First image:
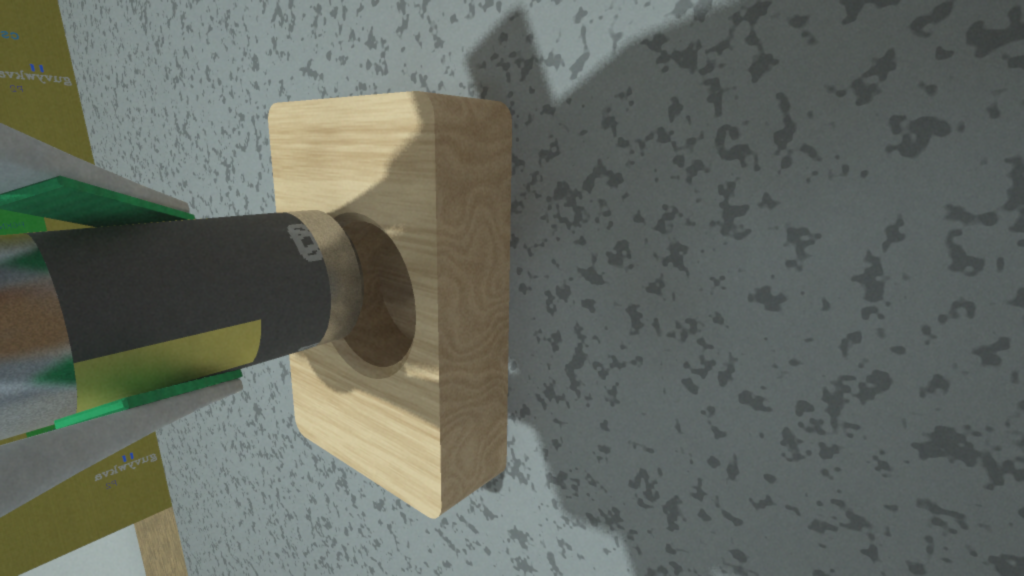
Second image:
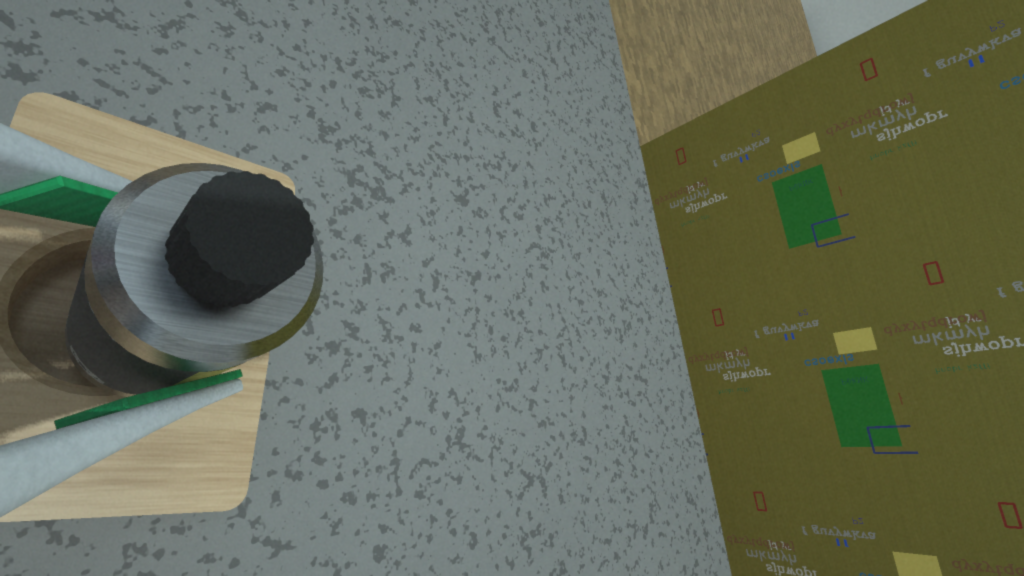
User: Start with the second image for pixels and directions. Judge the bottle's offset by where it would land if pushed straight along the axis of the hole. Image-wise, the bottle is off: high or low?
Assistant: Low
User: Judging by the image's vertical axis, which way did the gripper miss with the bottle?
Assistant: Down
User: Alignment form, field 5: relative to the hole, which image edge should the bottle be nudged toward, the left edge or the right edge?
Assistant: Left edge
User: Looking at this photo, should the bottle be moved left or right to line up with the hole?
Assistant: It should be moved left.
